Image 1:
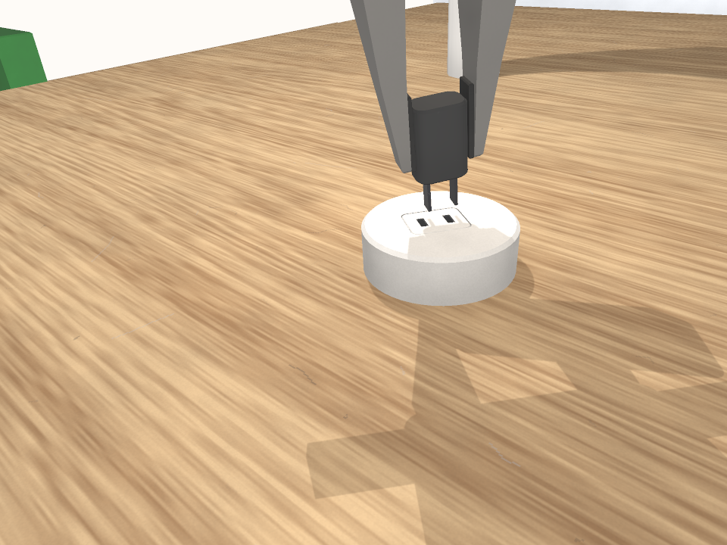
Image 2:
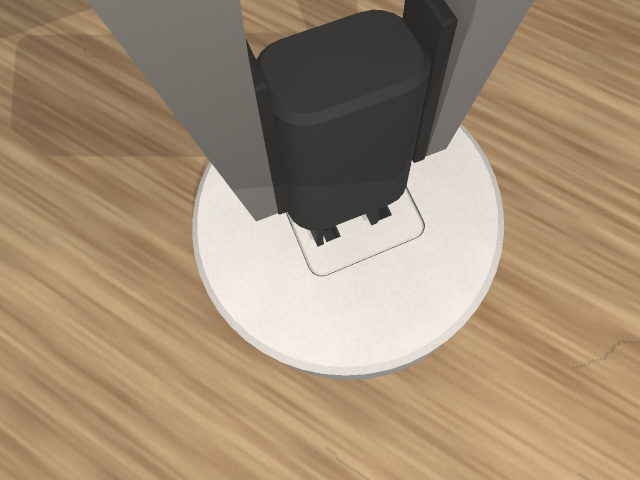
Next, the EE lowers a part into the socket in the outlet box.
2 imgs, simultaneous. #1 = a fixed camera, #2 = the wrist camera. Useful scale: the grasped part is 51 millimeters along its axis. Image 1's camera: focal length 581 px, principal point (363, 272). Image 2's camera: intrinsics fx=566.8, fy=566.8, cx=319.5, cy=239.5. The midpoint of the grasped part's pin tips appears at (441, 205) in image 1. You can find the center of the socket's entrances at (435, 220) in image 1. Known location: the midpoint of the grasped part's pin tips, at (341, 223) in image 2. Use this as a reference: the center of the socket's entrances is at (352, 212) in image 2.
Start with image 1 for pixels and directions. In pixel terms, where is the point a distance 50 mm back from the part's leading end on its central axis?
(436, 102)
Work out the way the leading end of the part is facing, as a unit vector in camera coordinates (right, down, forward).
[0.12, 0.77, 0.62]
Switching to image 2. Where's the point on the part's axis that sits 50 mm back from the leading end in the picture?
(342, 62)
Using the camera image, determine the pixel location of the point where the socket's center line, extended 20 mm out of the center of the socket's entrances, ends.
(349, 179)
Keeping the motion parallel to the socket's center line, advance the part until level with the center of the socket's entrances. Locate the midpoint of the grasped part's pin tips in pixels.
(343, 231)
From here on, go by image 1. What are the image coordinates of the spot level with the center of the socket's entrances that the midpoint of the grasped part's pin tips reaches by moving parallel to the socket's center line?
(440, 216)
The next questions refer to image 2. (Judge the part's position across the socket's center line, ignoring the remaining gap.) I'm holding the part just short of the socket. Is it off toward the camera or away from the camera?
It's off toward the camera.
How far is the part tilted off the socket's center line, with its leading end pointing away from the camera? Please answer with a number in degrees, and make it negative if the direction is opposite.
-8
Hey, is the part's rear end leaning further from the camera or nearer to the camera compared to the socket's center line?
Further
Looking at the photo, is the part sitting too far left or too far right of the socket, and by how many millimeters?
Too far left, 2.6 mm
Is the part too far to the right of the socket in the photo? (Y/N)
N
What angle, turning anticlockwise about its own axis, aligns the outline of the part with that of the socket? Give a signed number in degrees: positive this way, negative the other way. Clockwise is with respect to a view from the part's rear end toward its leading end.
-1
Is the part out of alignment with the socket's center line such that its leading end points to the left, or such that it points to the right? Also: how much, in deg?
Left, 4°
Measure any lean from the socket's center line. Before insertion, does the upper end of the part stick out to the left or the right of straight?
right
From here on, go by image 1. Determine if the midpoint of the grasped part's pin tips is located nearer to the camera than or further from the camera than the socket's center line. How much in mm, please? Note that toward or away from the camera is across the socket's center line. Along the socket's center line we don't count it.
Further, 4.3 mm
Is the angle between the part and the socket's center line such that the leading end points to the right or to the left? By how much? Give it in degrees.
Right, 3°
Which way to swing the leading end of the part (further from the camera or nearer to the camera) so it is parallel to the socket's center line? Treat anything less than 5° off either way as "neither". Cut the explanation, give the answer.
Nearer
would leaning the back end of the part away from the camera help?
yes
